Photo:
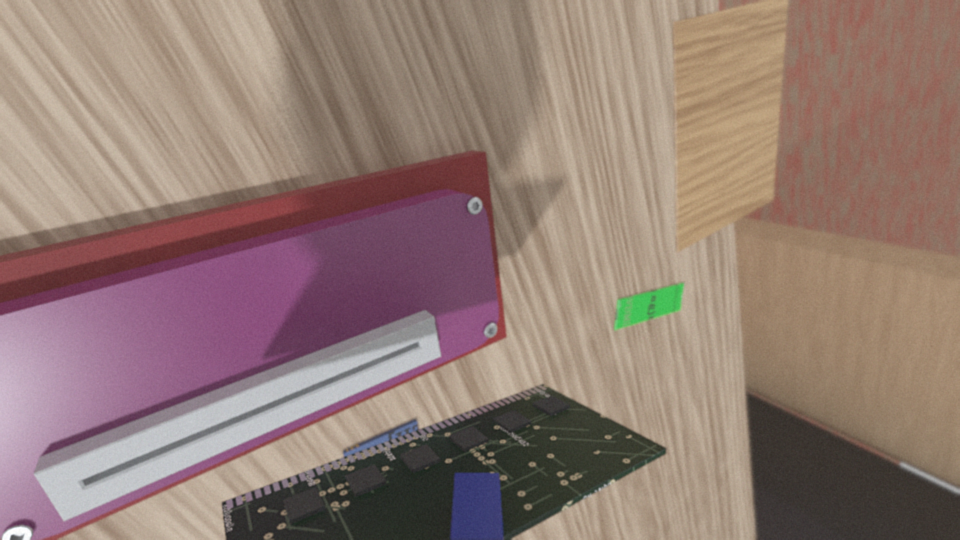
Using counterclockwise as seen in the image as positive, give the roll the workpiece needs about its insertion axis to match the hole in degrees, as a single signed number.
8
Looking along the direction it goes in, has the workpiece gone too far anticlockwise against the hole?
No
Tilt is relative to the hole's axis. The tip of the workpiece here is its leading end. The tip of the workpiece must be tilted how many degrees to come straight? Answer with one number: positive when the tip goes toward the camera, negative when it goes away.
+8°
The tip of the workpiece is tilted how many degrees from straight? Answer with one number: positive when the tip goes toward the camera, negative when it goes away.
-8°
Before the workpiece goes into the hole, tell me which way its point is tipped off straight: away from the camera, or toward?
Away
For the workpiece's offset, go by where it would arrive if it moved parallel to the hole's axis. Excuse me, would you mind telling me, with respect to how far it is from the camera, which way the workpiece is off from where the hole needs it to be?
Too far from the camera
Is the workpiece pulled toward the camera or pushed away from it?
pushed
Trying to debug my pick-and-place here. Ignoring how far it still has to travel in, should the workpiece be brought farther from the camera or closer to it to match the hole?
Closer
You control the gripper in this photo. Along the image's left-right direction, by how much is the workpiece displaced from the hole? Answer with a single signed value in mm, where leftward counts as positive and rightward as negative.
-26.4 mm
